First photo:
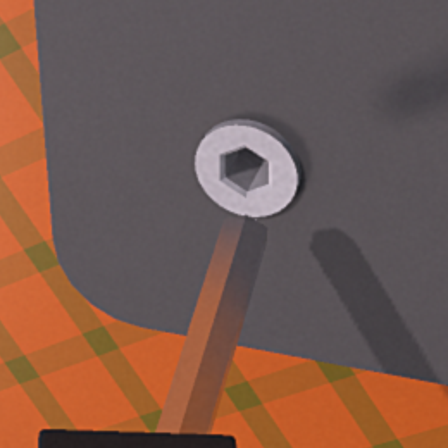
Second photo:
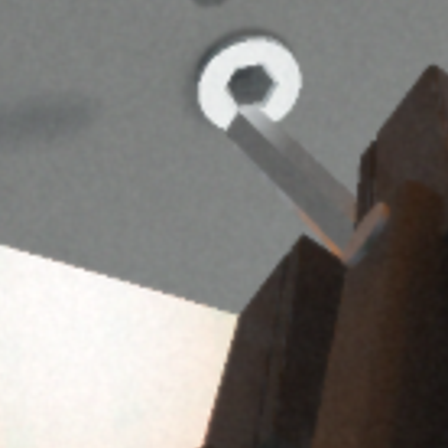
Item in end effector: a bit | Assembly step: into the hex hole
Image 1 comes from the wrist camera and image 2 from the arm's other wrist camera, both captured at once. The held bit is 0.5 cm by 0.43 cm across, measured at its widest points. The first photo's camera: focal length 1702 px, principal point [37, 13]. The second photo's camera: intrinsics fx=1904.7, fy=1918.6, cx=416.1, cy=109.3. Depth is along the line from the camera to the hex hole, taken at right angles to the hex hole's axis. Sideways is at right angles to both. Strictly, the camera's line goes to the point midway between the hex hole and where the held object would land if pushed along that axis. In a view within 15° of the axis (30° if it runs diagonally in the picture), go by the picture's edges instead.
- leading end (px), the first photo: [246, 229]
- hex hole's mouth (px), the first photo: [245, 171]
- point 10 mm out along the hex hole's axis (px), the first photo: [217, 223]
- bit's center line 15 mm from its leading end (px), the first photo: [209, 347]
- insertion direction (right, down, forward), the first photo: [0.38, -0.43, 0.82]
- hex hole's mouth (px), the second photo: [249, 87]
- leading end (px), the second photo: [247, 129]
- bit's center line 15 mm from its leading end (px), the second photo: [295, 176]
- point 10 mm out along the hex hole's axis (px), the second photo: [273, 135]
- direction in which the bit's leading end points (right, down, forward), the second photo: [-0.37, -0.28, 0.88]
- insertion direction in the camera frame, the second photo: [-0.31, -0.50, 0.81]
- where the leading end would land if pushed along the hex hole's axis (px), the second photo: [224, 78]
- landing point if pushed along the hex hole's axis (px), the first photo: [274, 175]
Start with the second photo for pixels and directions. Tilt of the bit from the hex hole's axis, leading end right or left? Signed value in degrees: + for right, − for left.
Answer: -8
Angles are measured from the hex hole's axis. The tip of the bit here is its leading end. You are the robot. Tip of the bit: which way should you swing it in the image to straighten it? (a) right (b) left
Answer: a
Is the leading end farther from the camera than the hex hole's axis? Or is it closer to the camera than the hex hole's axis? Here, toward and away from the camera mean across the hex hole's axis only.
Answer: closer
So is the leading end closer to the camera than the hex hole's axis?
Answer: yes
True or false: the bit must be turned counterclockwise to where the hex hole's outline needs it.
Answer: True
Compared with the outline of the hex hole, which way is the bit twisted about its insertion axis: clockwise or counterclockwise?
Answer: It's twisted clockwise.
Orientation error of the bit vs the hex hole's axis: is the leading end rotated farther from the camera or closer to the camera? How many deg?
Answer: 11 degrees farther
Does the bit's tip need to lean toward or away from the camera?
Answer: It needs to lean toward the camera.
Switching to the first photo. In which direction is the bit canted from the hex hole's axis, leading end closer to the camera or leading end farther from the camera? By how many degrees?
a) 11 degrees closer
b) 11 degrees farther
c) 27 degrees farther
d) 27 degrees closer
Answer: a
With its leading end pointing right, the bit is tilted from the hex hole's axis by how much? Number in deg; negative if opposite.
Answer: -8
